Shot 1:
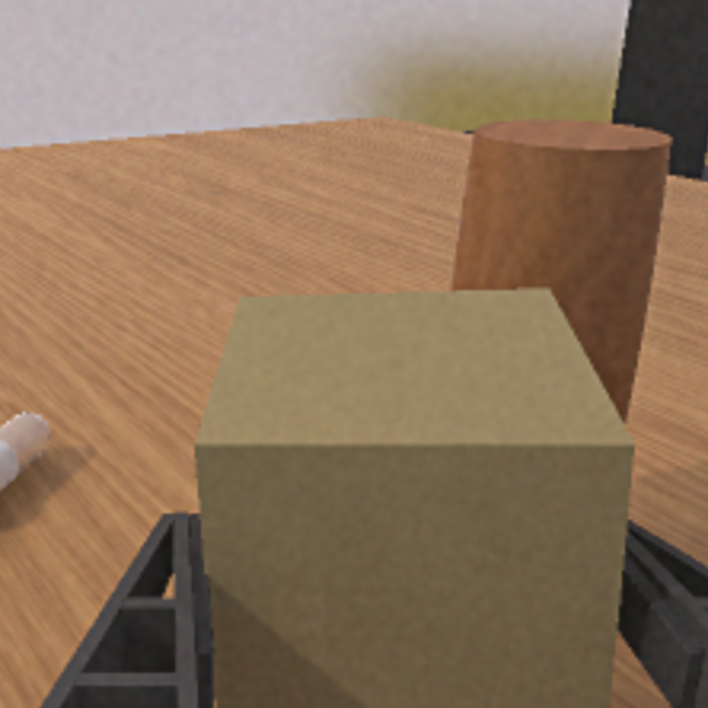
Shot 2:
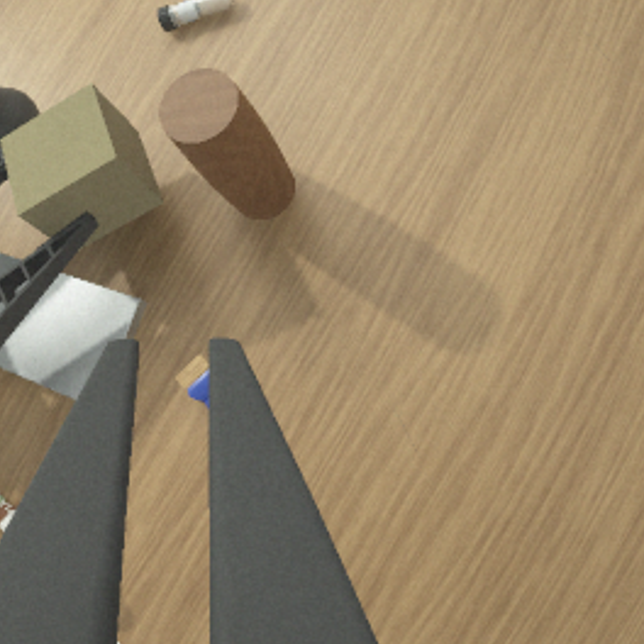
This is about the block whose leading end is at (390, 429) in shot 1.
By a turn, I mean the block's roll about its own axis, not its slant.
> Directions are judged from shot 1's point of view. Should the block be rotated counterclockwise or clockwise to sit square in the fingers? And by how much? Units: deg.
Clockwise, 5 degrees

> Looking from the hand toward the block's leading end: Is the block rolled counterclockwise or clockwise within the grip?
Counterclockwise

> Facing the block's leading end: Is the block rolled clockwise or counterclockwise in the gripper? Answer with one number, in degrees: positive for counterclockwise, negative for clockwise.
-5

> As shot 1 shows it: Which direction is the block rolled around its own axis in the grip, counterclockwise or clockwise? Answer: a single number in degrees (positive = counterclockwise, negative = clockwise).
5
